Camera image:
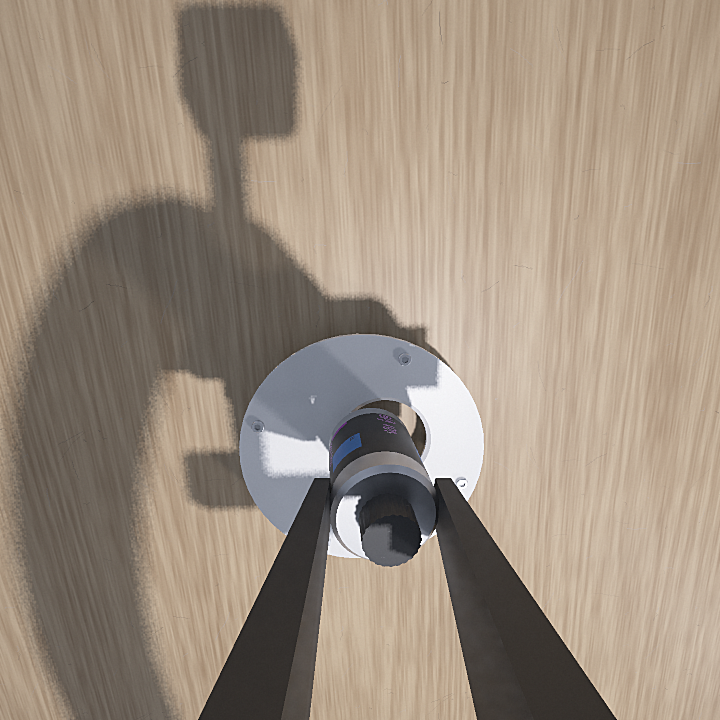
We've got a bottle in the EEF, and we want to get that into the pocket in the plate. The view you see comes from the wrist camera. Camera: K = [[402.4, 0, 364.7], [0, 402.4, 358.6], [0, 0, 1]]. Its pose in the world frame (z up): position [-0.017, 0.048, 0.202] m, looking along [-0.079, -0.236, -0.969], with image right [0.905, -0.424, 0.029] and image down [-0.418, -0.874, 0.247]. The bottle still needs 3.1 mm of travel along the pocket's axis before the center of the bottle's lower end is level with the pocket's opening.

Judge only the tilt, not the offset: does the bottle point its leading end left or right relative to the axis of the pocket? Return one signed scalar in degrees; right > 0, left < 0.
-3.7
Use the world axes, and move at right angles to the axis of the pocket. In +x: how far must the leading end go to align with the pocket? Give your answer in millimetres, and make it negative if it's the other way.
7.1
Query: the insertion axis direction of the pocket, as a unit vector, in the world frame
[0.00, 0.00, -1.00]
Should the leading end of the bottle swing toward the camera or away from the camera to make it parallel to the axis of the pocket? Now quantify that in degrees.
away, 0.7 degrees
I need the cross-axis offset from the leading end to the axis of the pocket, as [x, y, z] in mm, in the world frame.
[7.1, -3.3, 0.0]
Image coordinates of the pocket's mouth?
(385, 441)
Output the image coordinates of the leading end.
(369, 444)
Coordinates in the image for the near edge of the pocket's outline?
(380, 401)
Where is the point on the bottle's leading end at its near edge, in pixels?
(365, 410)
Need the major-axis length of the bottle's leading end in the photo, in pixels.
73 px
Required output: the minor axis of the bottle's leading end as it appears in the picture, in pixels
65 px
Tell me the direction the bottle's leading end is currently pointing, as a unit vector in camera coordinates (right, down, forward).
[-0.09, -0.25, 0.96]
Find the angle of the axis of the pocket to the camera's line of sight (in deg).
26.2 degrees
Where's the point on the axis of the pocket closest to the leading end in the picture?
(385, 443)
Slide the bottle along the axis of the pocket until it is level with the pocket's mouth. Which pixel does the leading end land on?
(369, 441)
